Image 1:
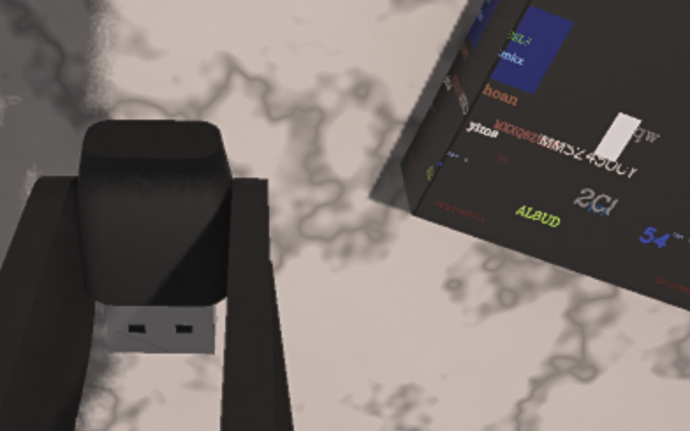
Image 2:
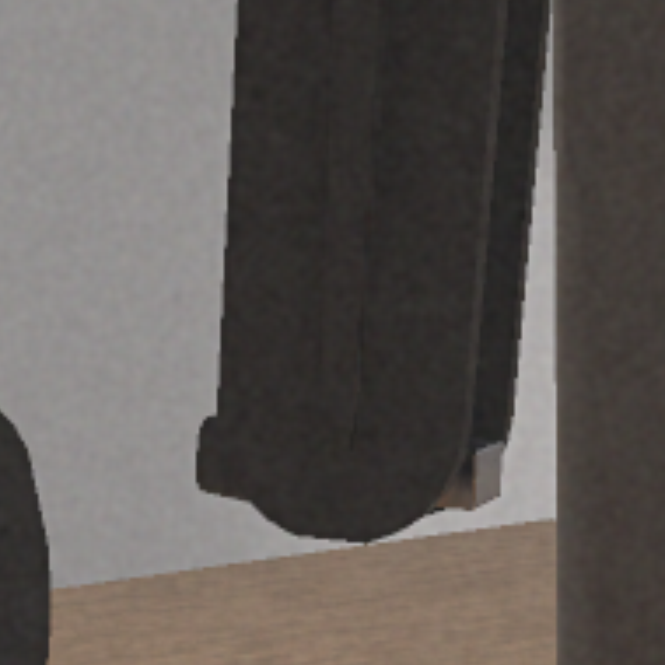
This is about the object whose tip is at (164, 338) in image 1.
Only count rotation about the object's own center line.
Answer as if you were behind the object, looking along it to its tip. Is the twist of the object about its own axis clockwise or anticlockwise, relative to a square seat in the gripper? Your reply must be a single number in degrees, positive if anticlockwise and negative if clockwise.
0
